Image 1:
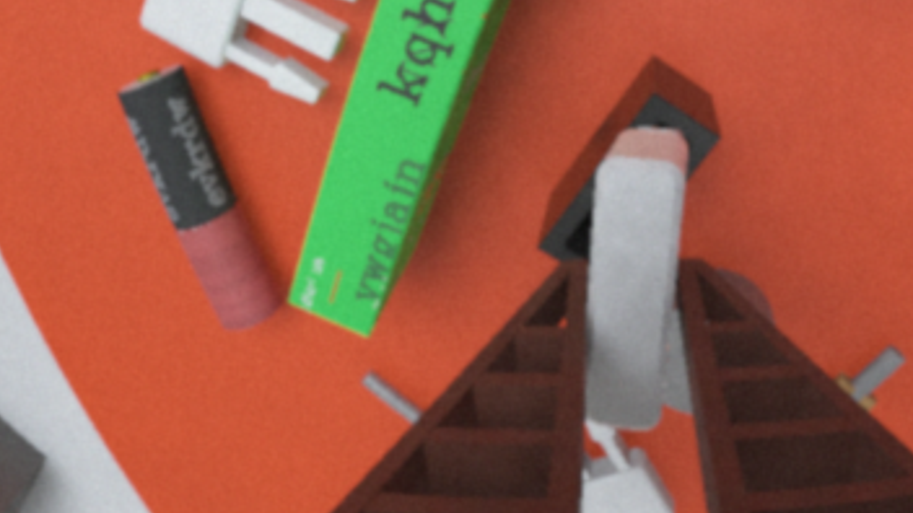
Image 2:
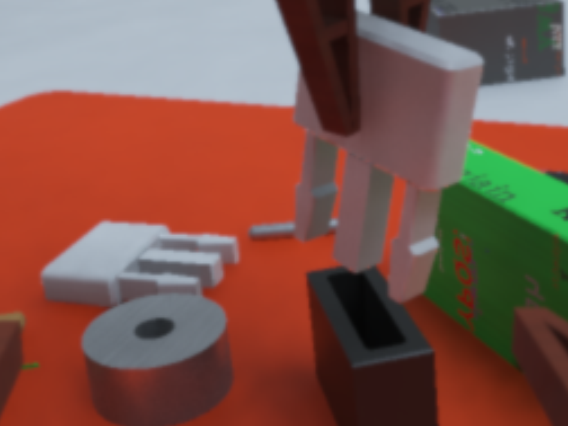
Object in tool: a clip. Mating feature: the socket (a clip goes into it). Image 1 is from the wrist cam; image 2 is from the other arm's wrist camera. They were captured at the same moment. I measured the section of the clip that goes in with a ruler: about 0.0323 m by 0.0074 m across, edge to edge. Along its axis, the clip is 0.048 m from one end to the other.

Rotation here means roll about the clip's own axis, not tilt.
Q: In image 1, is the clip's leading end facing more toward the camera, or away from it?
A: Away
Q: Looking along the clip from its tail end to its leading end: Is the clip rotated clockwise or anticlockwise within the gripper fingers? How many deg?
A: 5 degrees clockwise
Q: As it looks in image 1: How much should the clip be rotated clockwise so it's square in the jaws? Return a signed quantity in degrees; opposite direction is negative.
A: -5
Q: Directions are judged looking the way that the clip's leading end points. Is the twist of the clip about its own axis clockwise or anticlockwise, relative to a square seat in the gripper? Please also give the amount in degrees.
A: 5 degrees clockwise
